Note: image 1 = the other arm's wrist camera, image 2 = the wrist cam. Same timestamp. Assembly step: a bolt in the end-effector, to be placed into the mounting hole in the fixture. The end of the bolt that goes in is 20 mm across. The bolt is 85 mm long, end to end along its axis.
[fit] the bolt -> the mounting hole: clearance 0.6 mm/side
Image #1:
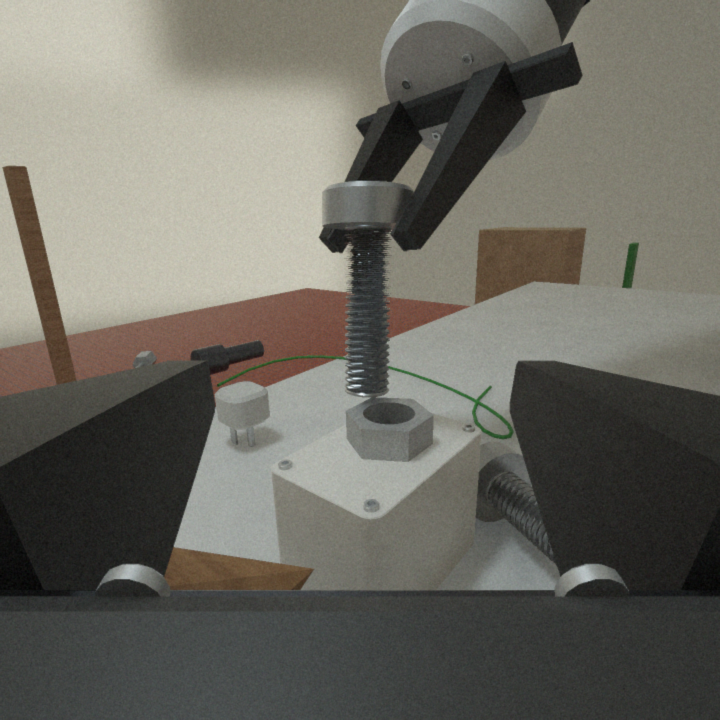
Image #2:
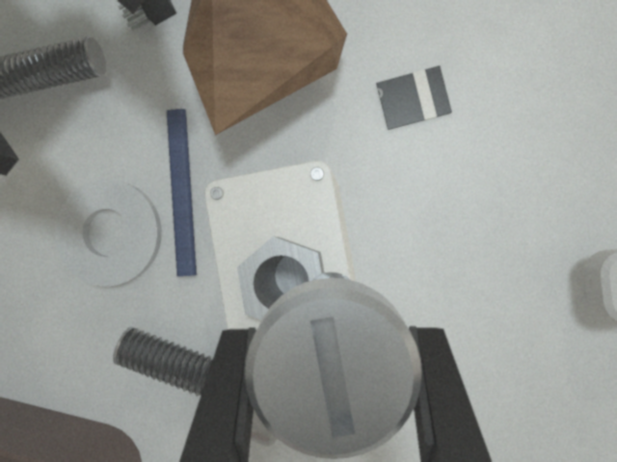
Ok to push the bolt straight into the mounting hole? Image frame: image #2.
Not yet. Swing the bolt's rear end 4° left and 6° up in the image, pivoting on its leading end. Shift the bolt 19.0 mm left and 4.8 mm up in the image. Then guide it straight in.
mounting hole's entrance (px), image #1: [389, 412]
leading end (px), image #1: [366, 391]
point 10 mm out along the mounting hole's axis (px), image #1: [388, 389]
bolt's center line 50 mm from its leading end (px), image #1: [367, 276]
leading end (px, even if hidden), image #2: [331, 297]
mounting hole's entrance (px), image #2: [281, 283]
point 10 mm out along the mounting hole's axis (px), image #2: [276, 285]
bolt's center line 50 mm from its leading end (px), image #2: [332, 334]
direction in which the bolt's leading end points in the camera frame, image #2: [0.04, -0.09, 1.00]
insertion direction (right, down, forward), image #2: [0.11, 0.01, 0.99]
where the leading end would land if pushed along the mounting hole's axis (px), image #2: [332, 296]
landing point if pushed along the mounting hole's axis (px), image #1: [366, 396]
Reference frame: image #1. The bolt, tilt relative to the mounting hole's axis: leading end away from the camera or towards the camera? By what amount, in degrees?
towards, 7°
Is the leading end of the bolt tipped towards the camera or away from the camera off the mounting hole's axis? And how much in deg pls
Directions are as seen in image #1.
towards, 7°
